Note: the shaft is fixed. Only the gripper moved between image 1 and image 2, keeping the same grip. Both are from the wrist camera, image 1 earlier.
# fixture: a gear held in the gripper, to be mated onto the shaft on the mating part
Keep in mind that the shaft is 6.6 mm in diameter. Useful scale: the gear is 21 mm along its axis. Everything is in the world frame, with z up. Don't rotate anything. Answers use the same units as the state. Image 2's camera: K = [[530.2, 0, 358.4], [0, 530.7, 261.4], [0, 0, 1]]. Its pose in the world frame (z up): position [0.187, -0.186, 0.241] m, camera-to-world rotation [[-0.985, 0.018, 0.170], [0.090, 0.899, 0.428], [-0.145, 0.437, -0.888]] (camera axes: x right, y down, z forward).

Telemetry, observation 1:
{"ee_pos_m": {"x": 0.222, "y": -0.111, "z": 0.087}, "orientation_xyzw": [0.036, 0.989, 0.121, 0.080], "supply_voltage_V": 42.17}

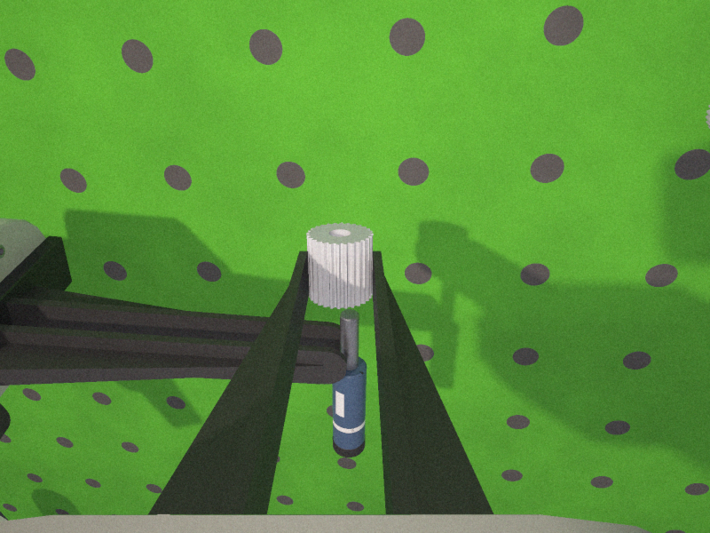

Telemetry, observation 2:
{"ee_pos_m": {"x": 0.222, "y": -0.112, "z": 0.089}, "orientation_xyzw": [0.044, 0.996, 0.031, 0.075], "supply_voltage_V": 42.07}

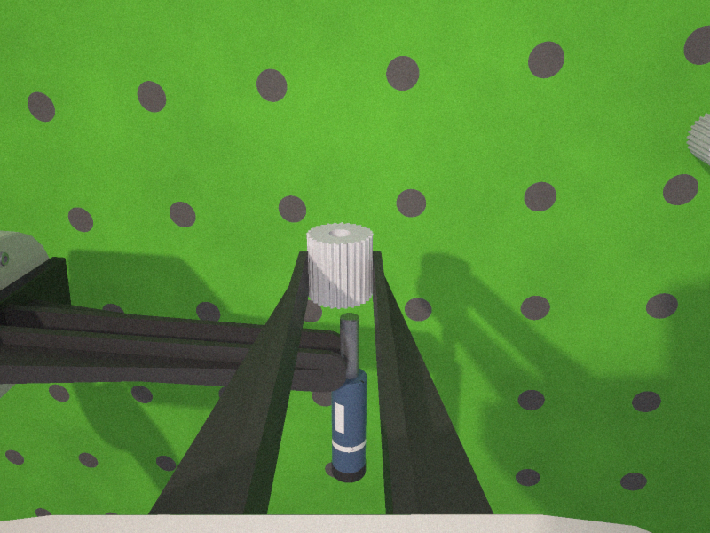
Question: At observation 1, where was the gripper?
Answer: {"x": 0.222, "y": -0.111, "z": 0.087}
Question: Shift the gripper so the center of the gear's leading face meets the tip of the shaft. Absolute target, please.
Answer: {"x": 0.220, "y": -0.104, "z": 0.089}
